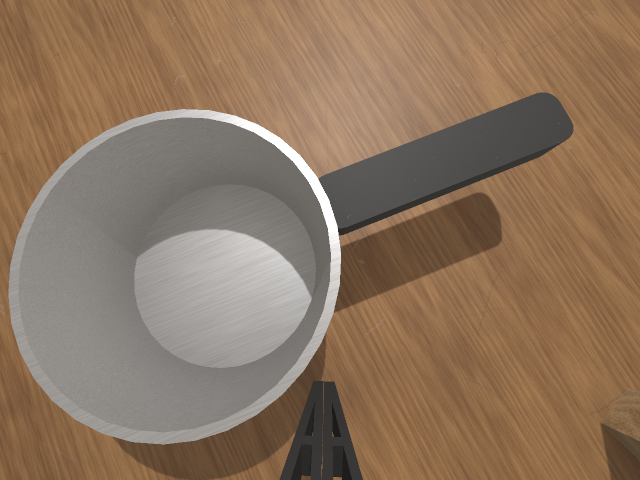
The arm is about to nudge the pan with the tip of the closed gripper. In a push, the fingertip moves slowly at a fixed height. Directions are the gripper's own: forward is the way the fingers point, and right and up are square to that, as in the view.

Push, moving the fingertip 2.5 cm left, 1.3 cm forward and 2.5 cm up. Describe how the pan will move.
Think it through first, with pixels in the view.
The push goes from [323, 391] to [265, 318].
In the view, it goes mostly up.
The center of mass is at [225, 262]. Projected to the push's height, it's at [218, 260].
The push's line passes through the center of mass.
Pushing up, through the center of mass, slides it with almost no turn.
Answer: It slides along with almost no turn.
